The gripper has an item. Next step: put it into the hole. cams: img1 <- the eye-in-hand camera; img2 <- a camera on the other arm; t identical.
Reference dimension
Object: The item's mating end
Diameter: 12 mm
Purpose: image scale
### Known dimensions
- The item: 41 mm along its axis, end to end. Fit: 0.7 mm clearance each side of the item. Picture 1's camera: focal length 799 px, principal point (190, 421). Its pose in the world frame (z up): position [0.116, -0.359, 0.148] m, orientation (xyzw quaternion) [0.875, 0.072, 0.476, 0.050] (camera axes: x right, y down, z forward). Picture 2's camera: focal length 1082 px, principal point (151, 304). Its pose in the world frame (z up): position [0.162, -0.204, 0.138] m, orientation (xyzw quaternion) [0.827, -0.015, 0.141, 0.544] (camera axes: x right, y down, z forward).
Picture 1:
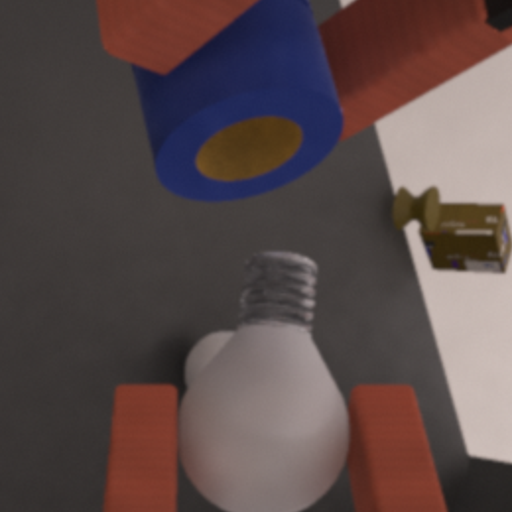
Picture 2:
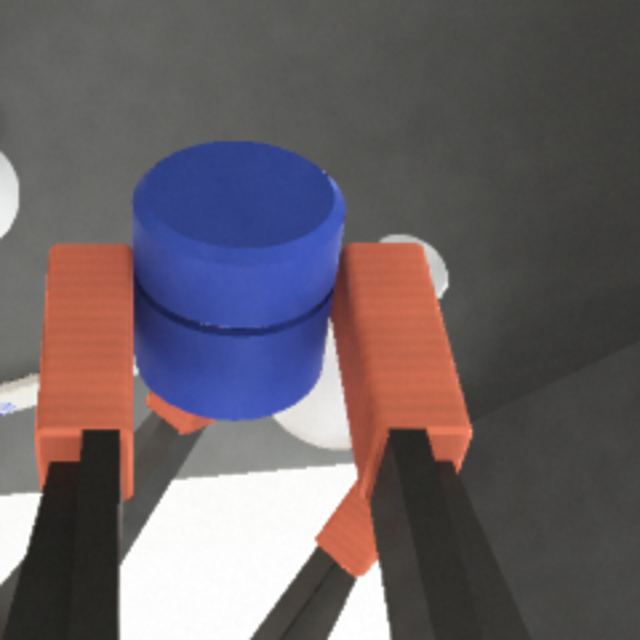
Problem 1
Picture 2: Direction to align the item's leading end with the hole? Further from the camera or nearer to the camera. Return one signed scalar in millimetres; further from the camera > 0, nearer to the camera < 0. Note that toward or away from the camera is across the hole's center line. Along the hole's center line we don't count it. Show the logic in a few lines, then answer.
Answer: Picture 2: leading end at (410, 266), hole at (228, 352)
Picture 1: leading end at (281, 265), hole at (249, 150)
Let g be the gap along the axis, d the offset away from picture 2's camera, and s the offset to the right in picture 2
s ≈ 21.8 mm
In picture 2 it looks -13.7 mm out along the axis: 0.74 g - 0.67 d + 0.07 s = -13.7
In picture 1 it looks 18.4 mm out along the axis: 0.87 g + 0.38 d + 0.32 s = 18.4
Solving: g = 2.2 mm, d = 25.1 mm
So: -25.1
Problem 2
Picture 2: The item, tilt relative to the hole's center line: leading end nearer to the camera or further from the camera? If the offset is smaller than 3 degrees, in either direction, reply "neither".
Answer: nearer
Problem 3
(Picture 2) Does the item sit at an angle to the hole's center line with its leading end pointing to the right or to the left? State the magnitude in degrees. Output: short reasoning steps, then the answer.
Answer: Leading end at (410, 266)
30 mm back along its center line: (334, 372)
If it were straight, that would be at (379, 416)
The difference has a component of 50.5 px to the left
At about 6.39 px/mm, that's 50.5 / 6.39 = 7.9 mm
Its back end leans asin(7.9 / 30) = 15° that way, so its leading end points to the right
So: 15 degrees right
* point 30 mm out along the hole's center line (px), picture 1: (309, 381)
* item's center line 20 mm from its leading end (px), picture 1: (267, 385)
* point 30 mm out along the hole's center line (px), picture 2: (217, 507)
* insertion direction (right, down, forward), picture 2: [0.00, -0.76, -0.64]
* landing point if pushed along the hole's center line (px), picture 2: (412, 254)
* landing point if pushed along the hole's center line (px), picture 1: (278, 253)
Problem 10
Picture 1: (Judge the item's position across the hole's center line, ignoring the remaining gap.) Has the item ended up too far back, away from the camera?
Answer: Yes
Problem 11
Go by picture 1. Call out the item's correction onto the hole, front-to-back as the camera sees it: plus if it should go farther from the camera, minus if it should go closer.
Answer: -33.2 mm
